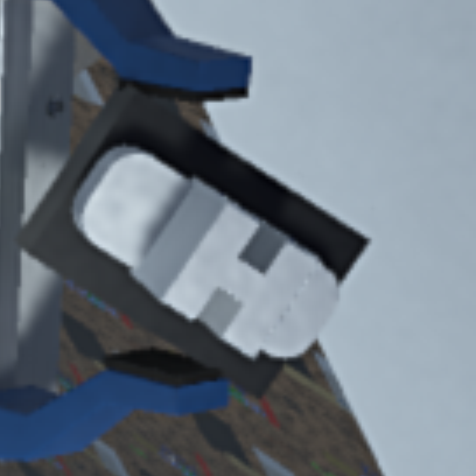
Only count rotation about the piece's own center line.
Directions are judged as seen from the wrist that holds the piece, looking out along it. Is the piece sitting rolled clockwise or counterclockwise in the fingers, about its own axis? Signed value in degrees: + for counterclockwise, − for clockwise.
31.4
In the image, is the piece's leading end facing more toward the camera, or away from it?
Toward
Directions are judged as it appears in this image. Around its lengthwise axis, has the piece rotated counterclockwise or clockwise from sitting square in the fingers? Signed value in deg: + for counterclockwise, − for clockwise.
-31.4
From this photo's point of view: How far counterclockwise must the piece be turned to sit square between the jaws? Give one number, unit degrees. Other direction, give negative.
31.4
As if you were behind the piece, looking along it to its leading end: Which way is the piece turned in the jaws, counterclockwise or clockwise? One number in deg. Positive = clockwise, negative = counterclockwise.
-31.4
